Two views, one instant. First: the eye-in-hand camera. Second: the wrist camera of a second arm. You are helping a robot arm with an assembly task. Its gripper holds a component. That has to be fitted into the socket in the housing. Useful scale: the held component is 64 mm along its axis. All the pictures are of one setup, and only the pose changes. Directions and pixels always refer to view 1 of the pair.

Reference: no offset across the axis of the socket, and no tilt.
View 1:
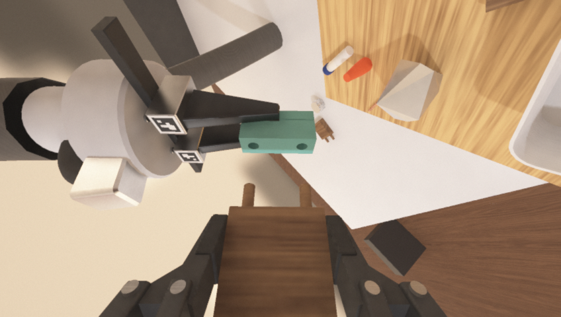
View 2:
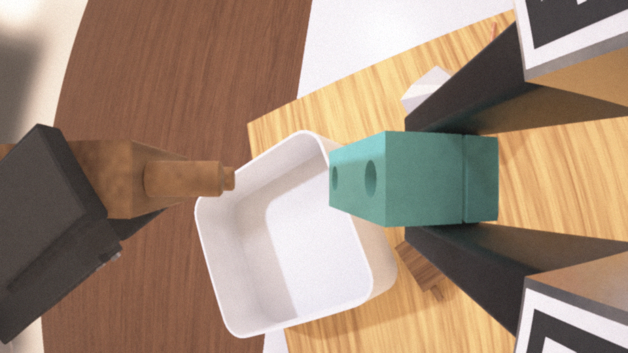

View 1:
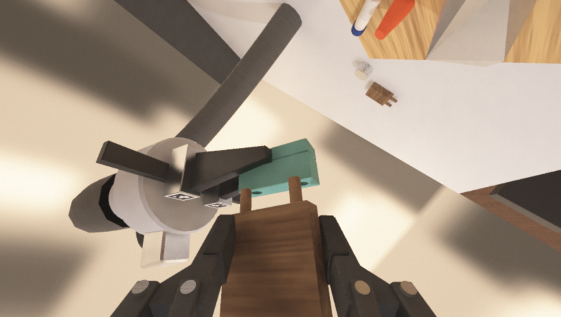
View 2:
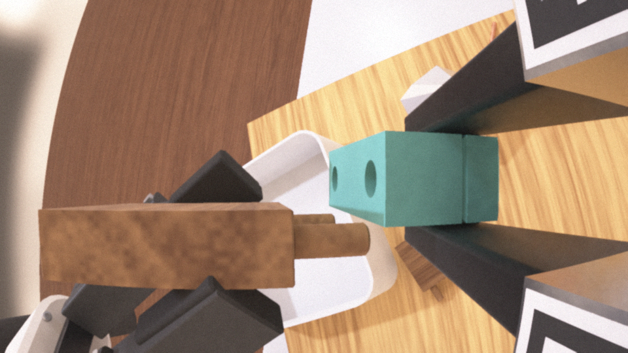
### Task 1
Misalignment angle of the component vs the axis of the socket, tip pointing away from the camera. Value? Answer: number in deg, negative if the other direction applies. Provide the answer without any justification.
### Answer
1
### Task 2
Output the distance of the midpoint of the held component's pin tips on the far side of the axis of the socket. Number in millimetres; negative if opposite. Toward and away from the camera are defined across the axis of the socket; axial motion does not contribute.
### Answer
-11.2
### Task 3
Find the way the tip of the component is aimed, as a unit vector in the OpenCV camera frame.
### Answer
[-0.06, -0.89, 0.45]

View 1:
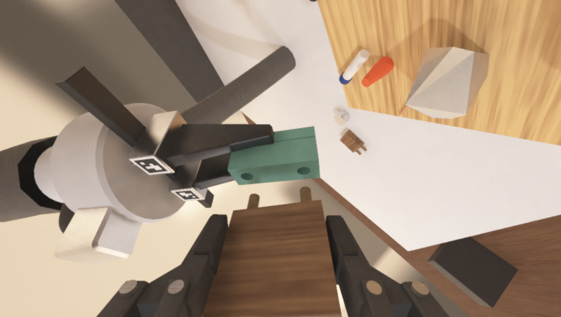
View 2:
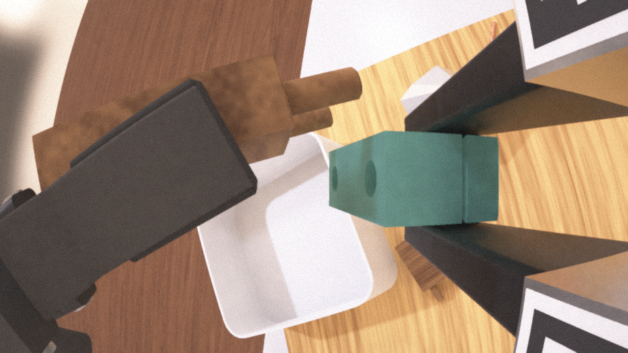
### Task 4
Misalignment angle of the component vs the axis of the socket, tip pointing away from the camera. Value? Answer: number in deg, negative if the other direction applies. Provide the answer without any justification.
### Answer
16
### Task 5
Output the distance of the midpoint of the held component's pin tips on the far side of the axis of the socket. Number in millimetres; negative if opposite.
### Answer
18.3
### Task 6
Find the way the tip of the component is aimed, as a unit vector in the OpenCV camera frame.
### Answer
[0.04, -0.59, 0.81]

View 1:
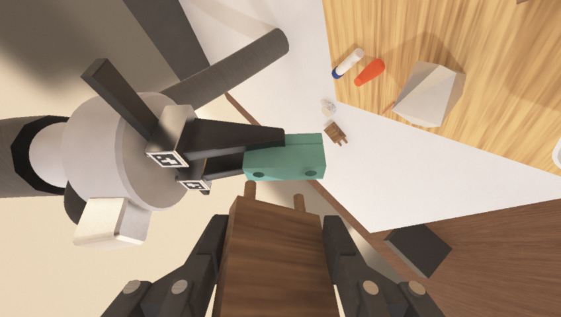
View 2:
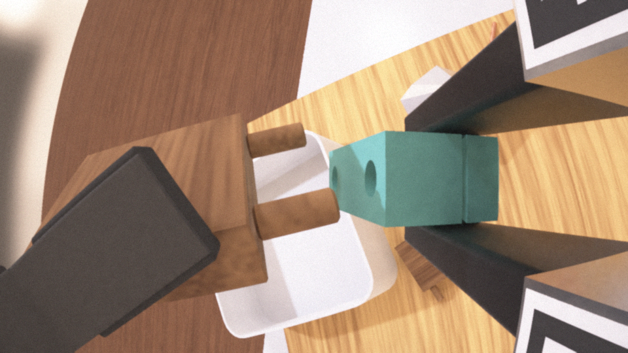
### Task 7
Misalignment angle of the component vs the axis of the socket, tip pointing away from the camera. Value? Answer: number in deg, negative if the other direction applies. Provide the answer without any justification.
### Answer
14
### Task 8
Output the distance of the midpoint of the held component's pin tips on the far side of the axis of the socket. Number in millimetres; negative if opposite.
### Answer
3.9
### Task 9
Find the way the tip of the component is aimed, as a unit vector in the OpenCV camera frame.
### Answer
[-0.04, -0.69, 0.72]
